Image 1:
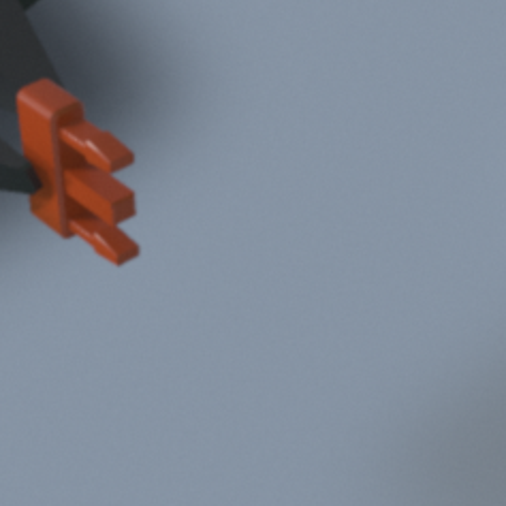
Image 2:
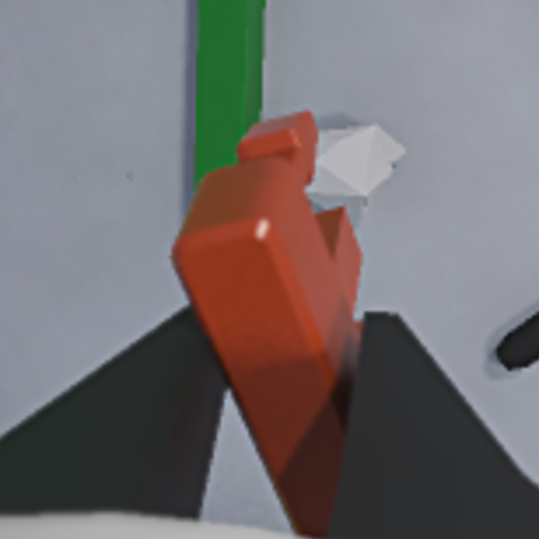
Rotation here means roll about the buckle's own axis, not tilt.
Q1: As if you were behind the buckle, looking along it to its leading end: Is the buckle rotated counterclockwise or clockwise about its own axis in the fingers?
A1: counterclockwise
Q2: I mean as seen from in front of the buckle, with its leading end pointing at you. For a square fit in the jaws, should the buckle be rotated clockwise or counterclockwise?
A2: counterclockwise
